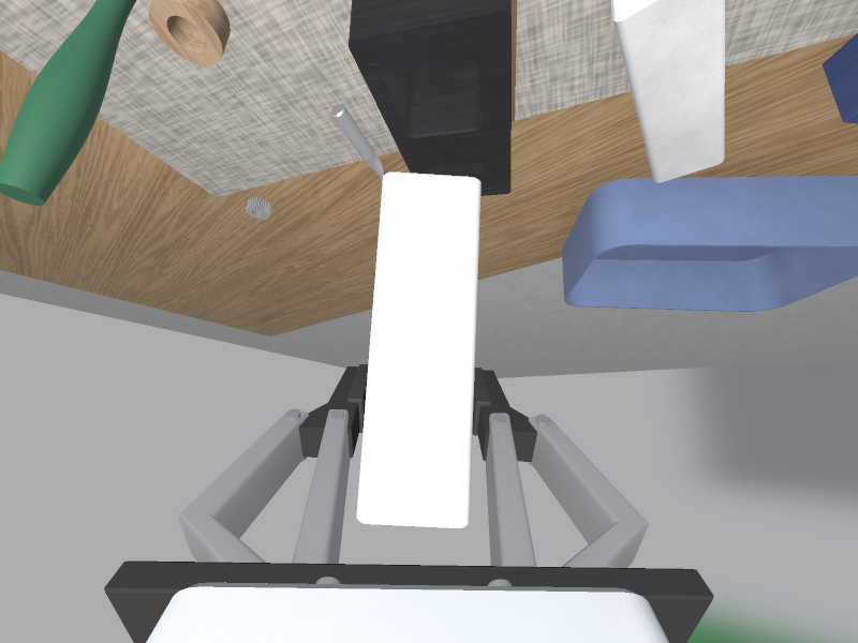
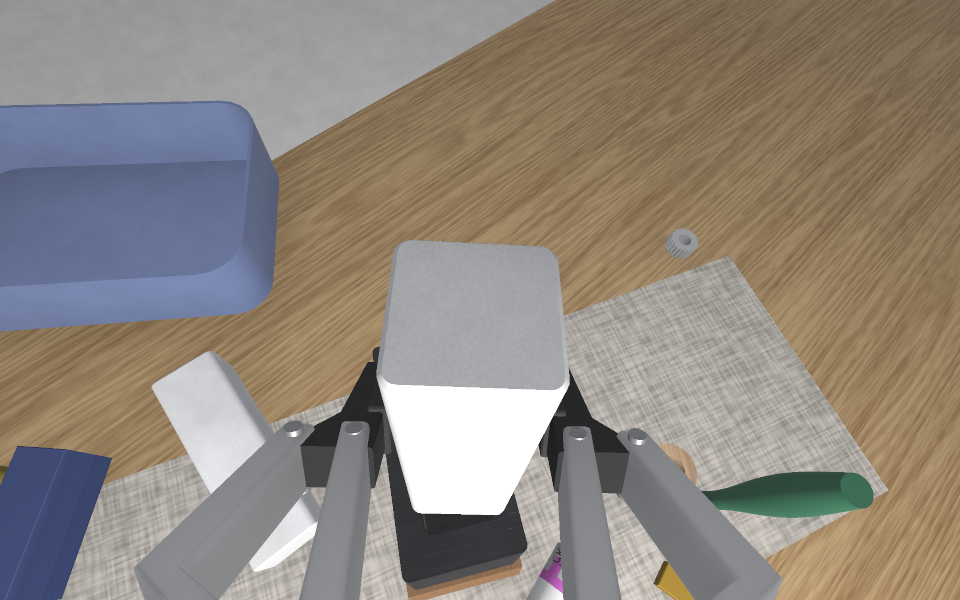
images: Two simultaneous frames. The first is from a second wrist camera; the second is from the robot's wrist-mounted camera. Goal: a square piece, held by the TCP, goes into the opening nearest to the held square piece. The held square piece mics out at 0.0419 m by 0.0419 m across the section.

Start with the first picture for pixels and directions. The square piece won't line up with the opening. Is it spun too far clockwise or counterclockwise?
It's spun 14.2° too far clockwise.
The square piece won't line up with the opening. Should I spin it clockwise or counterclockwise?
Spin it 14.2° counterclockwise.
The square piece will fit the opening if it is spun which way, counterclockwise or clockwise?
counterclockwise
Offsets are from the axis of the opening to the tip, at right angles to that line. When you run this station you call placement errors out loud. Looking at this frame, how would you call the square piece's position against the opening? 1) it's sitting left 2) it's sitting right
1
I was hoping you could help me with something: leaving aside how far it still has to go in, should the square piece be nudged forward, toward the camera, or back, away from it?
back
